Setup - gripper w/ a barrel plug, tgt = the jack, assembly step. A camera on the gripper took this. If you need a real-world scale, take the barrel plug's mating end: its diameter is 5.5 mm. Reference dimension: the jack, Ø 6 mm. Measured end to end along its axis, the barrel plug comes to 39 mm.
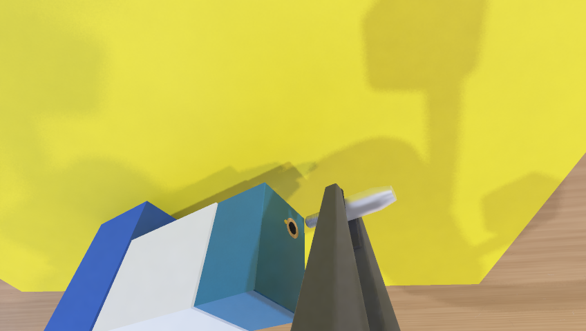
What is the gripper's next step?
It's lined up and straight, so push it straight in.
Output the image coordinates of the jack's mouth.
[292, 228]
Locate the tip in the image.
[307, 222]
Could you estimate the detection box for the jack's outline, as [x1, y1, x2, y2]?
[288, 221, 296, 234]
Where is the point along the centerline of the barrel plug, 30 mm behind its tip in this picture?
[370, 200]
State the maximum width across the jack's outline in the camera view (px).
13 px
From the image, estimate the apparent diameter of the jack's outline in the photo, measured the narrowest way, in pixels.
6 px
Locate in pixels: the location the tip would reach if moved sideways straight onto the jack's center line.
[307, 222]
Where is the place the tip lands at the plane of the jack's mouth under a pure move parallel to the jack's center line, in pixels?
[292, 228]
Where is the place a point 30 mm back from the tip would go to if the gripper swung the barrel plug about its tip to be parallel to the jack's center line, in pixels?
[370, 200]
